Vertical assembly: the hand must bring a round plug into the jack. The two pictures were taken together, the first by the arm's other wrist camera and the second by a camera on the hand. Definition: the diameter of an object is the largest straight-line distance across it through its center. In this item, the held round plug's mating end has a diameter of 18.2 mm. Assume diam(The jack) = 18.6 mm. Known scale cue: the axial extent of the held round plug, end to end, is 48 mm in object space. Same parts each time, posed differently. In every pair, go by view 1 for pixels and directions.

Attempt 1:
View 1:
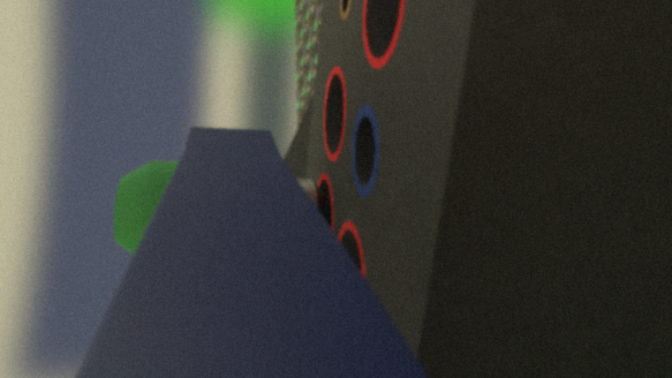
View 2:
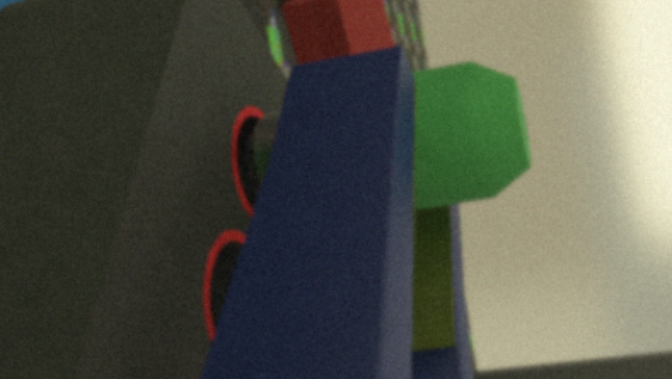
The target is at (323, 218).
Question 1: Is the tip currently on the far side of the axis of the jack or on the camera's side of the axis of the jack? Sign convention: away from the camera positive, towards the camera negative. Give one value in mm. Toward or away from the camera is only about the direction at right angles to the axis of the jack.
-0.1
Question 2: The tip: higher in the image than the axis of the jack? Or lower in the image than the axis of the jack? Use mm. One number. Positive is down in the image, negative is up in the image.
-0.1
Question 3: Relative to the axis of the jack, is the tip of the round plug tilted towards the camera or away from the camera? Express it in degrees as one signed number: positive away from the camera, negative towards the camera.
0
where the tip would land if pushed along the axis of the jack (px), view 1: (323, 217)
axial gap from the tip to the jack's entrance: 0.5 mm

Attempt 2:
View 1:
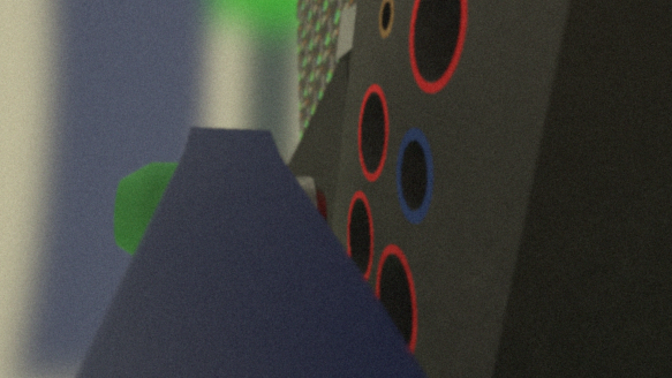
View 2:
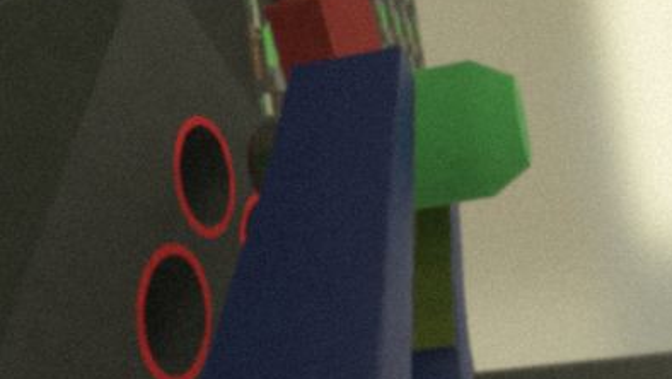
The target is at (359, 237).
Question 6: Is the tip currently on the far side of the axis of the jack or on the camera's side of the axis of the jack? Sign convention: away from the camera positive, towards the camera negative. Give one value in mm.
0.9
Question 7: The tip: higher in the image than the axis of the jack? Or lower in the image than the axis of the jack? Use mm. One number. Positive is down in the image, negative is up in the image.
-4.8
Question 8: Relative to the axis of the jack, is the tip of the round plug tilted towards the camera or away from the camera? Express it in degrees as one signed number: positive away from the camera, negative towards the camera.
0
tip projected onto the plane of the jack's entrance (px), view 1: (358, 216)
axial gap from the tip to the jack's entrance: 8.8 mm

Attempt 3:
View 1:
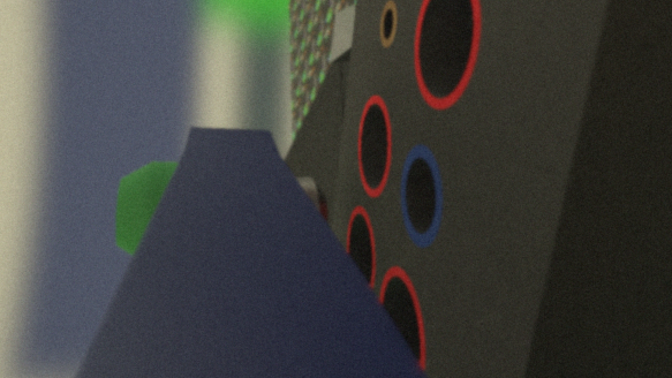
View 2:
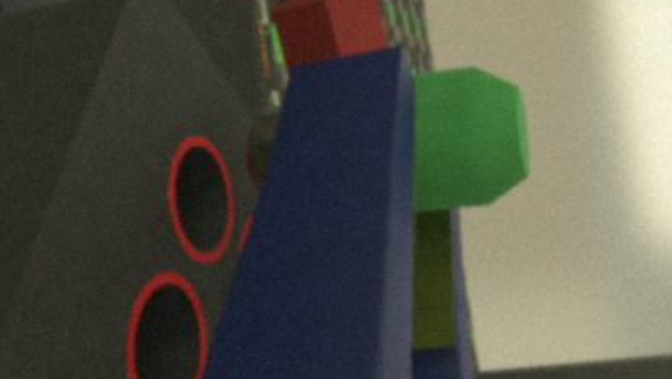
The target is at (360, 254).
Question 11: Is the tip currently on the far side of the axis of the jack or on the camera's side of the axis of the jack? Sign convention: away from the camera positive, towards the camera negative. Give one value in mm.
7.2
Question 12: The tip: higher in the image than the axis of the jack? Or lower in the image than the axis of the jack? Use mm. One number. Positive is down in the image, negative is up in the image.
-8.6
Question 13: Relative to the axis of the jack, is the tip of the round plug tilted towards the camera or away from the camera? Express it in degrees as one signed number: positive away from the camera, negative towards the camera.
3
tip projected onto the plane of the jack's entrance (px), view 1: (350, 216)
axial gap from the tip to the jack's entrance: 7.4 mm

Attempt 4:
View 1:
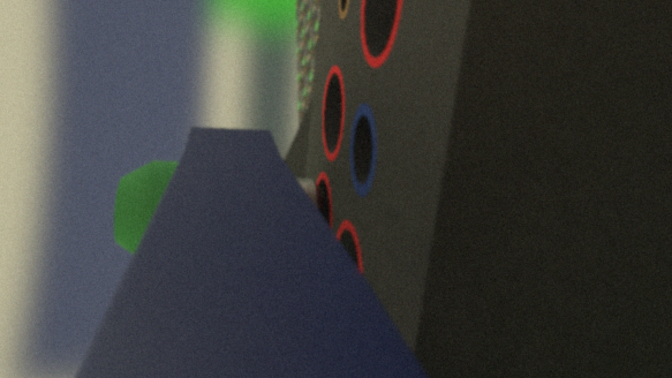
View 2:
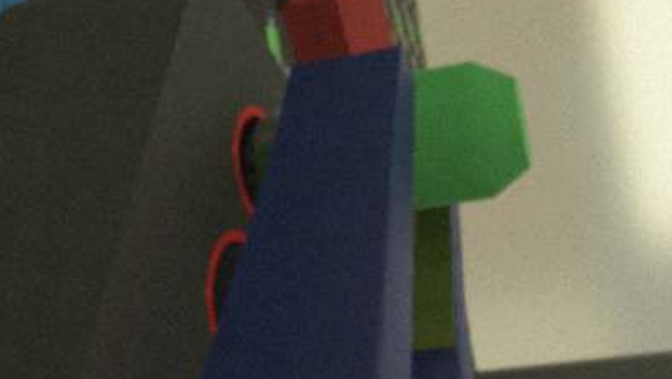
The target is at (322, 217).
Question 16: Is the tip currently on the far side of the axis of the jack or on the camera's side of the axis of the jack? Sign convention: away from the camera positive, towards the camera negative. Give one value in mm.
0.0
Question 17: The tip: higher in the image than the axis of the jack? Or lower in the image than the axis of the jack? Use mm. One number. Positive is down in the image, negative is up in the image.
0.0
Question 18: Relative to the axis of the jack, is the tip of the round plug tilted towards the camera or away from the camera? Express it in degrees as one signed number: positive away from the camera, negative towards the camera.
0
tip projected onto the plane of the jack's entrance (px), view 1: (322, 217)
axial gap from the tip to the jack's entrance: 0.2 mm

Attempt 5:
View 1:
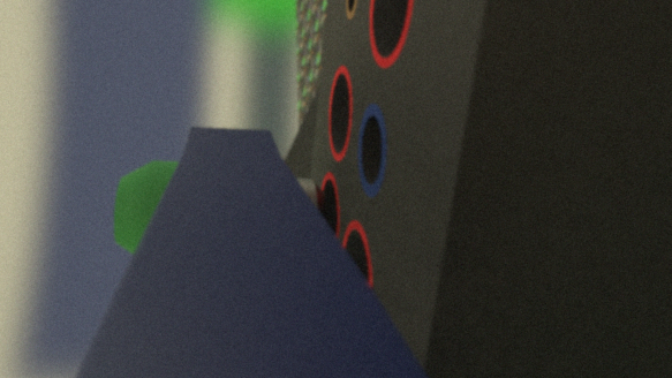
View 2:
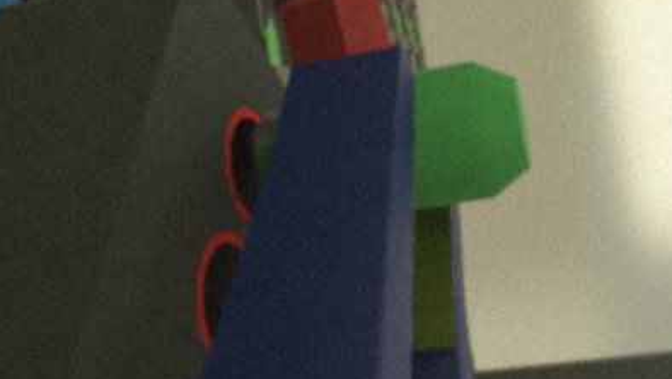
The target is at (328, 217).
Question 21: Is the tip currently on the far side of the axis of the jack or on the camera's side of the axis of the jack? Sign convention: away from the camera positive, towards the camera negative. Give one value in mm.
0.0
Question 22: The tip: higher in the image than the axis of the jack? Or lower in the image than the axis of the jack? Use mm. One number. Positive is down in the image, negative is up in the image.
0.0
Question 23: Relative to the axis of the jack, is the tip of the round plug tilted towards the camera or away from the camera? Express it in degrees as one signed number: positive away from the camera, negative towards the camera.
0
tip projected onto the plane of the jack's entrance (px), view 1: (328, 217)
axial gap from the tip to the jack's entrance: 1.7 mm
